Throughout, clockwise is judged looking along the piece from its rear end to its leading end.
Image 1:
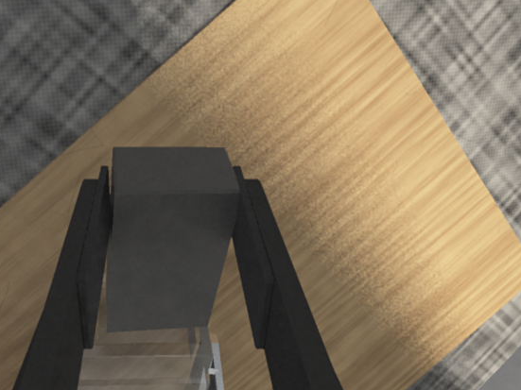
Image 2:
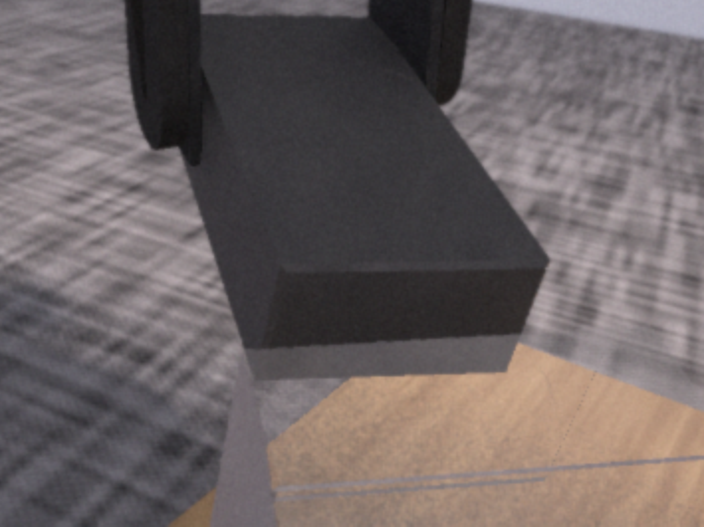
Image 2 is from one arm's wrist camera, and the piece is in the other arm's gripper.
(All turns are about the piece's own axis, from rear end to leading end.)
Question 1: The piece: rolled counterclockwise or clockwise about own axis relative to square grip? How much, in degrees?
Counterclockwise, 7°
